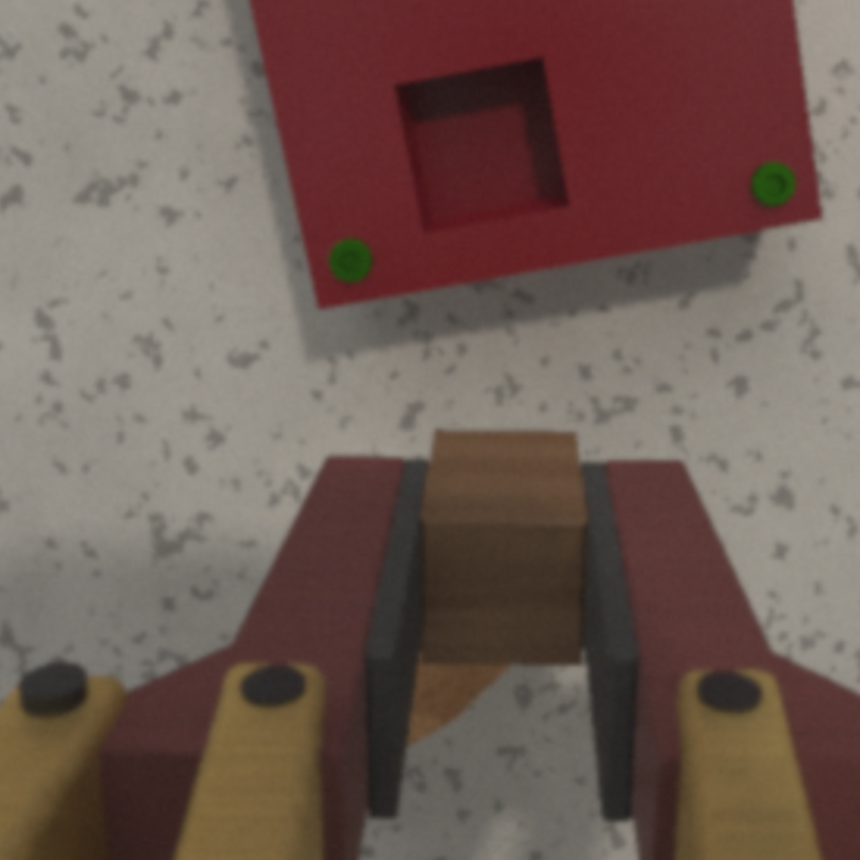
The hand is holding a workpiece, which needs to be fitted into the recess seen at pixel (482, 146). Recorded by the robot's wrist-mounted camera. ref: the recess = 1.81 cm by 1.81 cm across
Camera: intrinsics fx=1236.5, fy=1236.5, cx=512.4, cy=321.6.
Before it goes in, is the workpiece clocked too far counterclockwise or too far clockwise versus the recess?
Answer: clockwise

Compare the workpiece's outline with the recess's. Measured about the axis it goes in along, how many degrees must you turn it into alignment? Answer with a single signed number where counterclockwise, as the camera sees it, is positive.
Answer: +11 degrees

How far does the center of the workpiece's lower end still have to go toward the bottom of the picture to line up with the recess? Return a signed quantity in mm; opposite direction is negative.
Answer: -39.5

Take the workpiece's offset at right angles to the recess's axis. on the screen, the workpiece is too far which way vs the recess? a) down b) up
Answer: a

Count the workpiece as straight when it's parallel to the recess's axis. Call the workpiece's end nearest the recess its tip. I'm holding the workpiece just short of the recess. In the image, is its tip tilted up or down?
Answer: Up

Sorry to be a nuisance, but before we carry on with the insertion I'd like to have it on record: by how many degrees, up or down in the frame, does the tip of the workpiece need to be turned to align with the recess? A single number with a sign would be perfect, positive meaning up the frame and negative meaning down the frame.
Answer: -4°

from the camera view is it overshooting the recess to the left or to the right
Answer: to the right

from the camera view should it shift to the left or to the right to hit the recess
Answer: to the left
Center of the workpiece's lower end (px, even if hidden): [504, 493]
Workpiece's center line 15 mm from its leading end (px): [503, 552]
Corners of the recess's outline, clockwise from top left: [393, 84], [543, 56], [569, 206], [423, 233]
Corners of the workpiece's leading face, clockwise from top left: [439, 431], [571, 433], [567, 553], [439, 551]
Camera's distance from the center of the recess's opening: 15.0 cm
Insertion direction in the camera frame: [0.02, -0.21, 0.98]
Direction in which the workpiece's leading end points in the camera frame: [0.00, -0.28, 0.96]
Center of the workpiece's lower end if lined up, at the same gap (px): [477, 154]
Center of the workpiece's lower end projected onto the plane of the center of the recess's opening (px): [506, 460]
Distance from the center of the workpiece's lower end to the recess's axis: 39.7 mm
